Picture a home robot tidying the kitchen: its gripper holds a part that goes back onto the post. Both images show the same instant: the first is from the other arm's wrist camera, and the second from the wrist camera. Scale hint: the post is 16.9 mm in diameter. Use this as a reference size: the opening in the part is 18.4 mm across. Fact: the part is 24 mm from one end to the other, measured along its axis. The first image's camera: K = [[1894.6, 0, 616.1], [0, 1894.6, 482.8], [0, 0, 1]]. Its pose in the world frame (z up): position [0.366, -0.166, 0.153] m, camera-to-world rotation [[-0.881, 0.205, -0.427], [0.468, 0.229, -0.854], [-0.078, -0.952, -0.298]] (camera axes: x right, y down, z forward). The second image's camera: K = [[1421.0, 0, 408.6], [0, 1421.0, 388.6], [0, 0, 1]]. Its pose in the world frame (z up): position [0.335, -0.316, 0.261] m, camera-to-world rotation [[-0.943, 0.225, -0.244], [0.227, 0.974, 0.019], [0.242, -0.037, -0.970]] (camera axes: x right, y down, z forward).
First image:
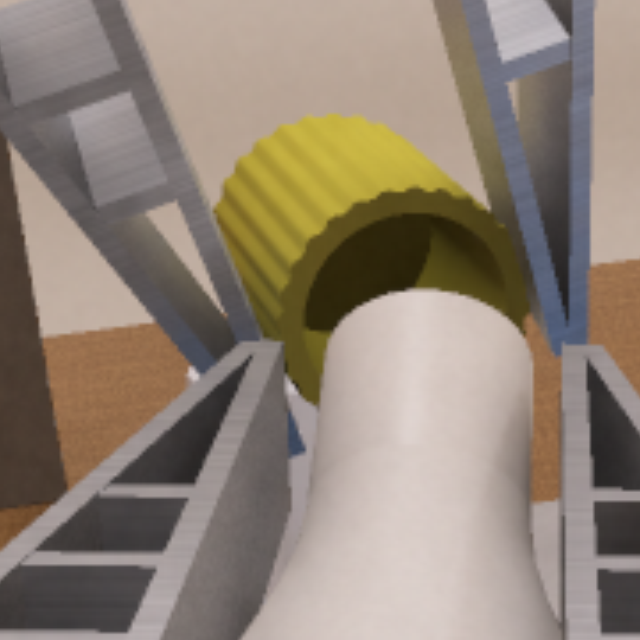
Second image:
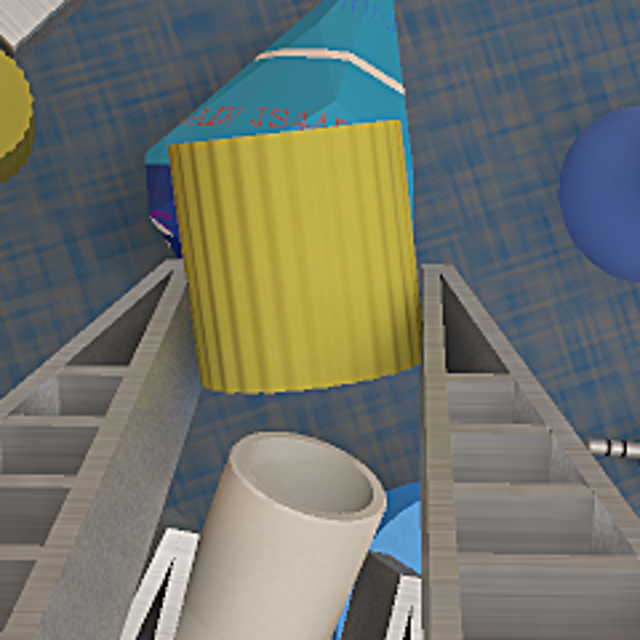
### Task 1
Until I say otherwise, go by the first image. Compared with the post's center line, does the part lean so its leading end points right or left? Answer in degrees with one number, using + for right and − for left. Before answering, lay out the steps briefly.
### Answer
Leading end at (407, 315)
20 mm back along its center line: (340, 242)
If it were straight, that would be at (419, 171)
The difference has a component of 74.4 px left
At about 10.68 px/mm, that's 74.4 / 10.68 = 7.0 mm
Its back end leans asin(7.0 / 20) = 20° that way, so its leading end points right
Final answer: 20
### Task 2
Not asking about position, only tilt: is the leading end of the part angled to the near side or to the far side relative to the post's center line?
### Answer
near side
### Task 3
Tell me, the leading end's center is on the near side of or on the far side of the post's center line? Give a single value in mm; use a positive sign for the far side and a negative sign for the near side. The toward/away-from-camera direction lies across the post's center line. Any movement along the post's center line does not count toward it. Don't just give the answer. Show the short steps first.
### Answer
The first image: leading end at (407, 315), post at (429, 365)
The second image: leading end at (313, 368), post at (310, 474)
Let g be the gap along the axis, d the offset away from the first image's camera, and s the offset to the right in the first image
s ≈ -2.2 mm
In the first image it looks 4.1 mm out along the axis: 0.69 g - 0.72 d - 0.01 s = 4.1
In the second image it looks 10.1 mm out along the axis: 0.88 g + 0.43 d + 0.19 s = 10.1
Solving: g = 10.0 mm, d = 3.9 mm
Final answer: 3.9
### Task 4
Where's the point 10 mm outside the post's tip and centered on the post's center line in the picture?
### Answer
(435, 283)
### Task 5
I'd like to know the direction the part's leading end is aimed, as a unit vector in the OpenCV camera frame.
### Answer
[0.41, 0.42, -0.81]
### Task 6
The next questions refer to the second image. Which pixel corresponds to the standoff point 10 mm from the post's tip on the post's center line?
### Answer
(342, 391)
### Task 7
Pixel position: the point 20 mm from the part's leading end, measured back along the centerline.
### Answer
(289, 170)
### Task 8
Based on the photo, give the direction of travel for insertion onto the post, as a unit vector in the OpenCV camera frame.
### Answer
[-0.35, 0.85, 0.39]
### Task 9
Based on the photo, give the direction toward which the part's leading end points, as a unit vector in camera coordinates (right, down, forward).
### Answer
[0.11, 0.98, 0.18]
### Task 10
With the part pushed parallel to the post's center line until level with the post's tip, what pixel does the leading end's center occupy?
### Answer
(282, 451)
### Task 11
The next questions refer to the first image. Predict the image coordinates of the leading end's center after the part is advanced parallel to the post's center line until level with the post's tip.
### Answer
(400, 396)
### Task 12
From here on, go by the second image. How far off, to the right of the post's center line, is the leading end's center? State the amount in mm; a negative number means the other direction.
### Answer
-3.5
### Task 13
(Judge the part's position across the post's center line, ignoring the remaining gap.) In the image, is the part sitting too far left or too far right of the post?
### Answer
Left
